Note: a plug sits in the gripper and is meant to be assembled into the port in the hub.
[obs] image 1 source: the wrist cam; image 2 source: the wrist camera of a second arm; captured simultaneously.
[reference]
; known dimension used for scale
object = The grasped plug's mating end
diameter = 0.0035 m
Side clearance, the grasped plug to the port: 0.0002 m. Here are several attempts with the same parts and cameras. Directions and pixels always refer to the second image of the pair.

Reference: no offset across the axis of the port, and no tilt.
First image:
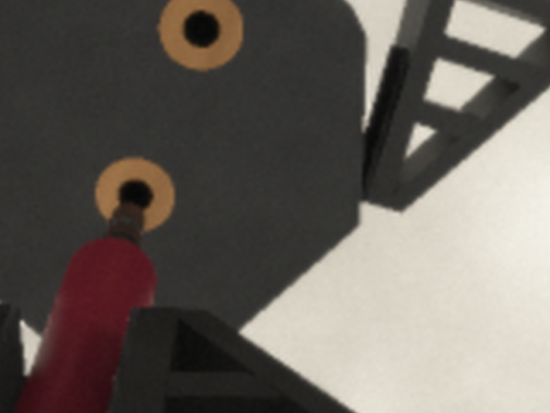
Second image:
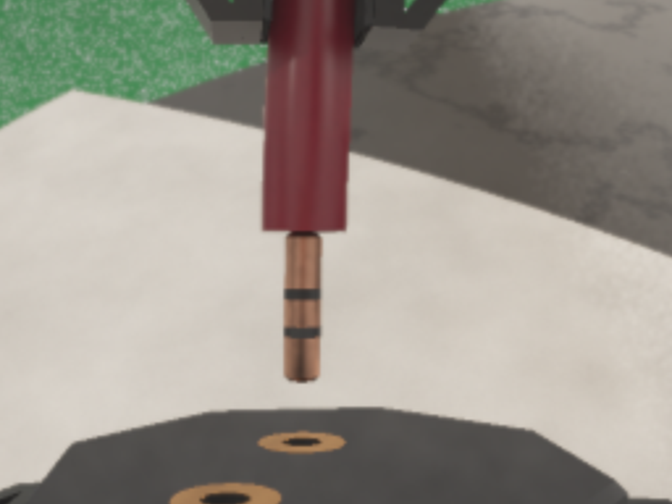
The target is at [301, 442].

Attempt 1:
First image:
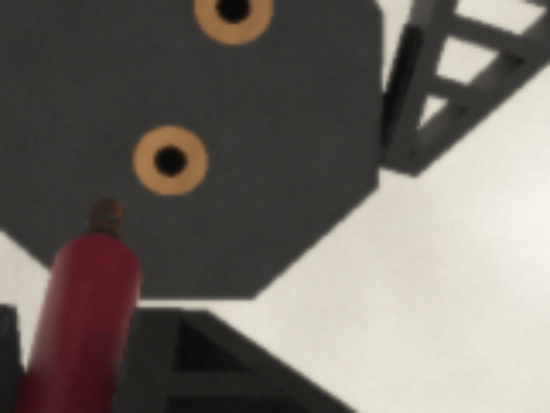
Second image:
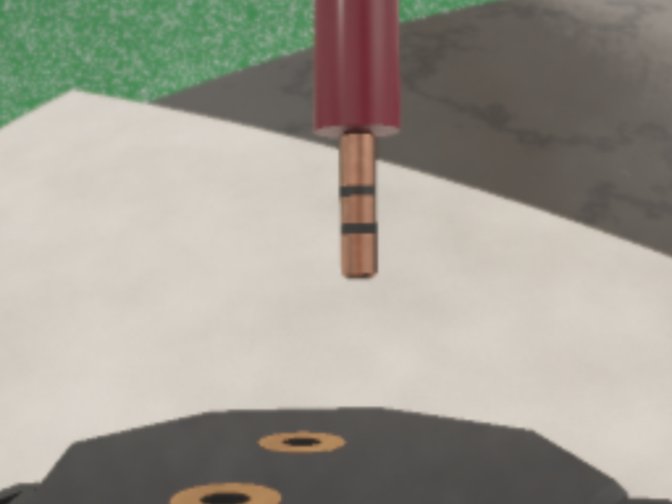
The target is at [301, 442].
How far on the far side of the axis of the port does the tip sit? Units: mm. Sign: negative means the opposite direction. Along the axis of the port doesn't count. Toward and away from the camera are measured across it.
0.4
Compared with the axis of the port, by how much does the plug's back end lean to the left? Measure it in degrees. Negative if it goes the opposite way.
3
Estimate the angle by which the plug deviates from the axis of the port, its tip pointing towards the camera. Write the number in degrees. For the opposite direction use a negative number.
1

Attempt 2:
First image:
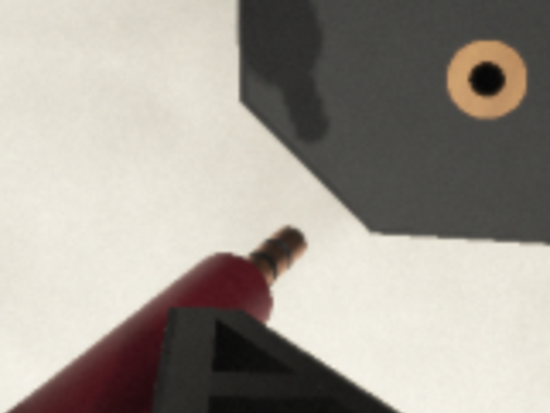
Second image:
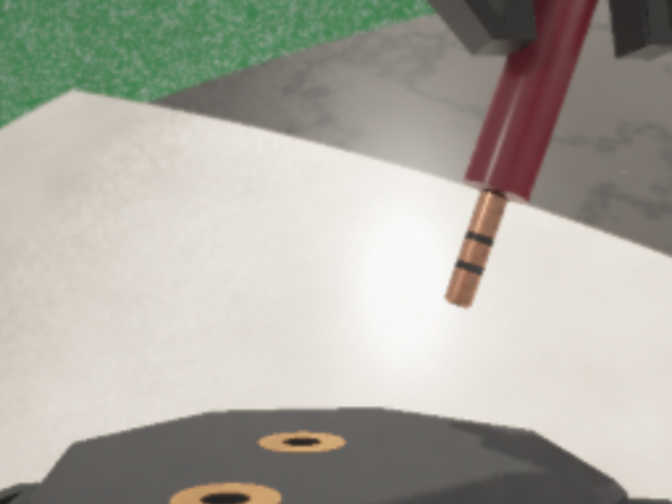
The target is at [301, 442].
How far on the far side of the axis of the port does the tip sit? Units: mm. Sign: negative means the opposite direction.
17.4
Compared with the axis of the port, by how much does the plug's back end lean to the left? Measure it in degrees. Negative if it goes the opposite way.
-17
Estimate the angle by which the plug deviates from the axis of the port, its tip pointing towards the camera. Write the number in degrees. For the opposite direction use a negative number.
2
